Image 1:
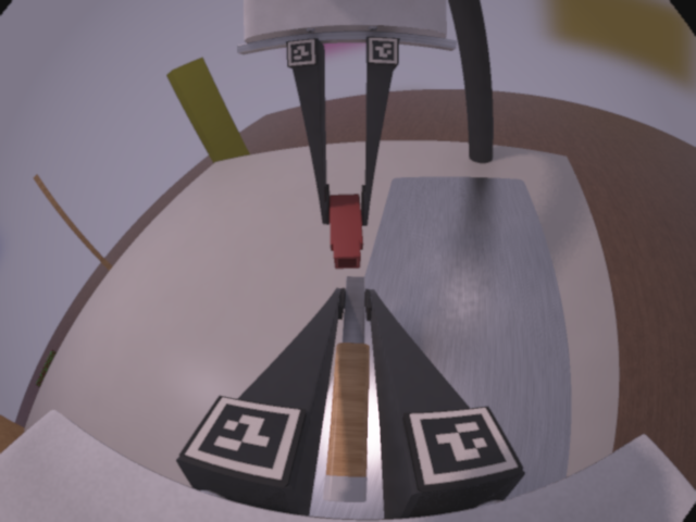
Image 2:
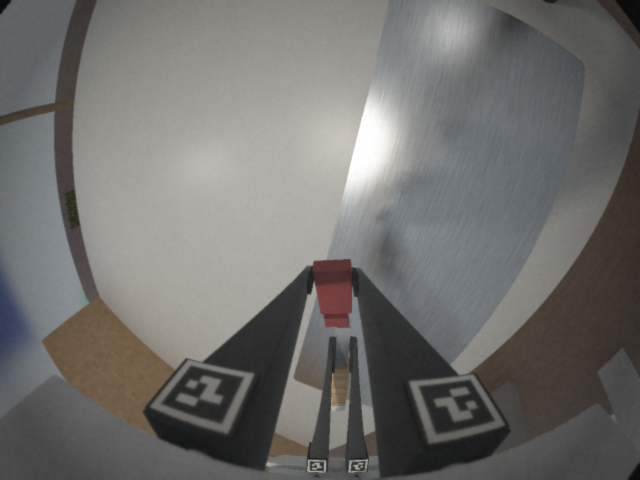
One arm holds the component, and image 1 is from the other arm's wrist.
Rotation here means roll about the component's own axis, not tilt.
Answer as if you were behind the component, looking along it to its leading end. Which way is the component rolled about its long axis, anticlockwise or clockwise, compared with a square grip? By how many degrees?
2° anticlockwise
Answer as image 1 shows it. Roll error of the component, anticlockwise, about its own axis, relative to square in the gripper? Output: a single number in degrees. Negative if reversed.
-2
